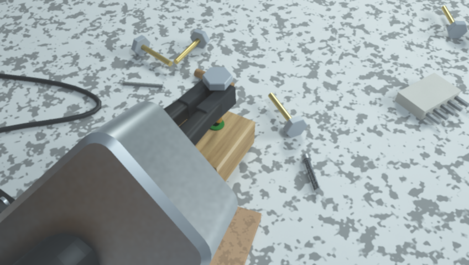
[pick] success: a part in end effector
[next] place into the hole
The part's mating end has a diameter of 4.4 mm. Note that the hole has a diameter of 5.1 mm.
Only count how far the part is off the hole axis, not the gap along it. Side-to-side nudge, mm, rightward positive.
-2 mm
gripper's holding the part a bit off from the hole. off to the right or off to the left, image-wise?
to the right
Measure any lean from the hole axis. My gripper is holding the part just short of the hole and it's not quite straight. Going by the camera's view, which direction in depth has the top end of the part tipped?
Toward the camera
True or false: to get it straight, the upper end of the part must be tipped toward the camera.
False
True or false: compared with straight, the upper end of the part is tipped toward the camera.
True
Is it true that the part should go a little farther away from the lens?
Yes
